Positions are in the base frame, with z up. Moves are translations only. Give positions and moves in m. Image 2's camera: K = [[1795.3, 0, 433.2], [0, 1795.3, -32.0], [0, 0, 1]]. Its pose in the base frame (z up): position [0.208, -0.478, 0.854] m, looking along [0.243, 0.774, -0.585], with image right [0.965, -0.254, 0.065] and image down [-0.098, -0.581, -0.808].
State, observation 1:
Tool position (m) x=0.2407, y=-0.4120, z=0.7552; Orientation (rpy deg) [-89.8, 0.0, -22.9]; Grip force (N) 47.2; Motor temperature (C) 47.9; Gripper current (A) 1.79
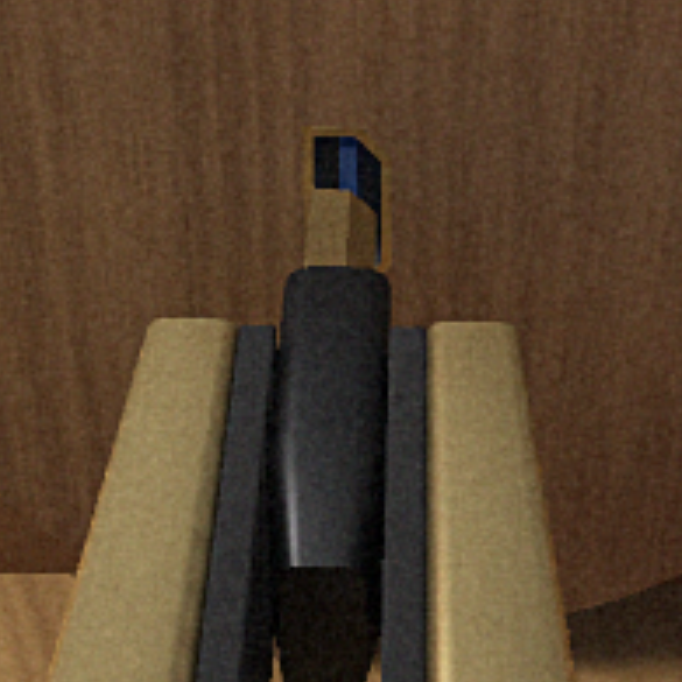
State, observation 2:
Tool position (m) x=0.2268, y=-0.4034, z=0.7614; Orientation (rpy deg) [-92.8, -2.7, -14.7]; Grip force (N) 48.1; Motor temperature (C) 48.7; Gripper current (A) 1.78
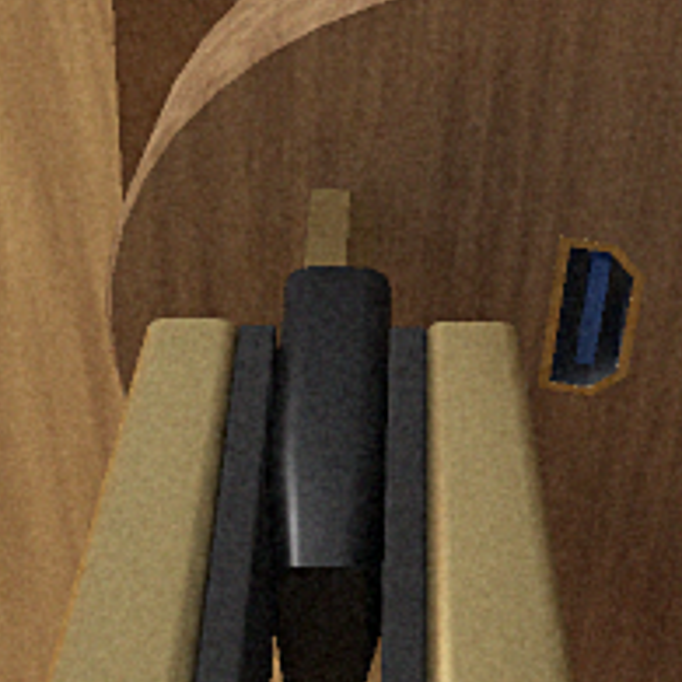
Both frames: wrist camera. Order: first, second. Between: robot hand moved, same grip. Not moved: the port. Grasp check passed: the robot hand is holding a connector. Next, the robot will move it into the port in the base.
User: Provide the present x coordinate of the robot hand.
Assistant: 0.2268
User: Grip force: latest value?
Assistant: 48.1 N
